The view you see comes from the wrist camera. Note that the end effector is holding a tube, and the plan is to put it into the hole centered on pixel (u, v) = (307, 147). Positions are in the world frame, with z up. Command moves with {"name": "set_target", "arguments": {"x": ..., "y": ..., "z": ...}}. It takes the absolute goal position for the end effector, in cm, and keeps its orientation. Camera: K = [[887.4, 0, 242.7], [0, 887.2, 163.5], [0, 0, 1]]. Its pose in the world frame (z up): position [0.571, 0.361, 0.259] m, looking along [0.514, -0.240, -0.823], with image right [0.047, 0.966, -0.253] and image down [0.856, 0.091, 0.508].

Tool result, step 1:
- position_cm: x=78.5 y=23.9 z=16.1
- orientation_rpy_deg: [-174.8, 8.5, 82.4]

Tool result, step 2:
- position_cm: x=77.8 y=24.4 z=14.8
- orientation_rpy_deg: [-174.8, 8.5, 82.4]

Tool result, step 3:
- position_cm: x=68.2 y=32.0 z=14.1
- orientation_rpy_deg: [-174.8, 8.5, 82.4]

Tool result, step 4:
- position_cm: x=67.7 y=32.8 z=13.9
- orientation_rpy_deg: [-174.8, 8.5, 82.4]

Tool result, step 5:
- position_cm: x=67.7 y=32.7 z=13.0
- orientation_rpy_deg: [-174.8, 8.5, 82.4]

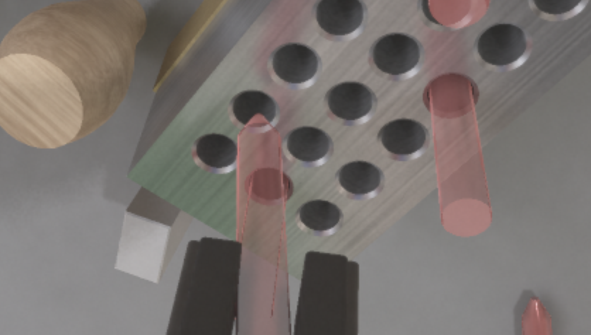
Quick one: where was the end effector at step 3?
x=68.2 y=32.0 z=14.1
